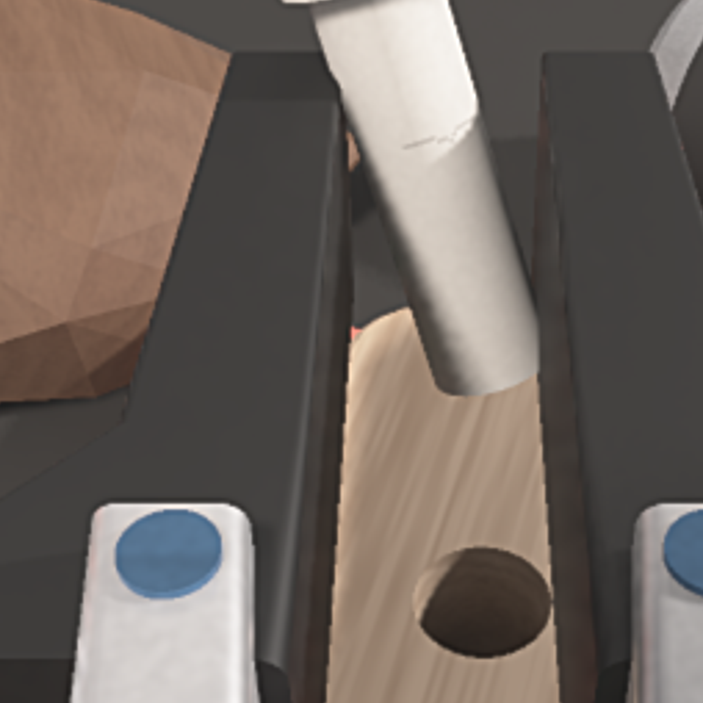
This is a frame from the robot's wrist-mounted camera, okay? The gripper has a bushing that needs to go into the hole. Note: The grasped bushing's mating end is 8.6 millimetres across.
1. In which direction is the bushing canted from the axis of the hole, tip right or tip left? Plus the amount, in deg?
Right, 17°
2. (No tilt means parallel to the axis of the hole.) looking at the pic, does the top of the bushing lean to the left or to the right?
left
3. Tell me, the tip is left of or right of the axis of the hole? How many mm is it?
Right, 0.3 mm
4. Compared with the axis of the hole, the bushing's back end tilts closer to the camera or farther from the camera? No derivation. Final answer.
Farther
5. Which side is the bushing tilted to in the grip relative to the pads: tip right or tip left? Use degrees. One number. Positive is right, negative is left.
17
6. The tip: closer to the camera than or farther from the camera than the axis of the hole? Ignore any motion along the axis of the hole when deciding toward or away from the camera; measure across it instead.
Farther
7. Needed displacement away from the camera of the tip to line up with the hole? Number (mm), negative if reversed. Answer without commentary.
-8.4
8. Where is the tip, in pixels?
(492,365)
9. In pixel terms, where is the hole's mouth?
(482,600)
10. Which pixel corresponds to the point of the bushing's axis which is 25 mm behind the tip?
(387,31)
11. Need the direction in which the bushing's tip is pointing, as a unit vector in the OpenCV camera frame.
[0.29, 0.89, 0.35]
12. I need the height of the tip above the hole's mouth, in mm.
15.7 mm
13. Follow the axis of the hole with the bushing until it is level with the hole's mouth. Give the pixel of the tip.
(488,513)
